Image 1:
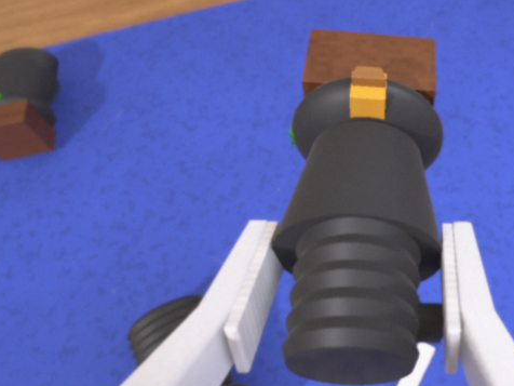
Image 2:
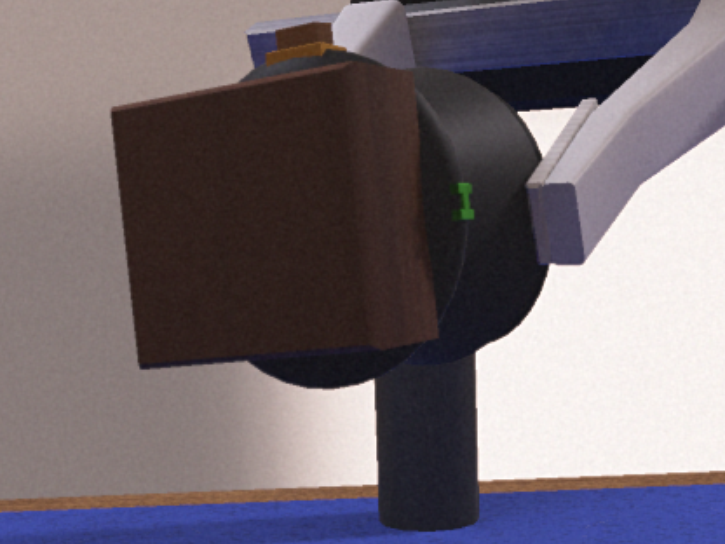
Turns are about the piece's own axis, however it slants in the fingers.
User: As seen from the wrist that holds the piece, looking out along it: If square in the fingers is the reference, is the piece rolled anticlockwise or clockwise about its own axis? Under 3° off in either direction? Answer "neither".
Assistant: clockwise
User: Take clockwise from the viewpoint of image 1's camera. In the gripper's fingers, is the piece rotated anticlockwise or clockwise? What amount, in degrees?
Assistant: clockwise, 4.8°
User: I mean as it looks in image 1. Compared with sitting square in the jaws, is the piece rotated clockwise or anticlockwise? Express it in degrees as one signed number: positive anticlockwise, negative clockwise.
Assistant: -4.8
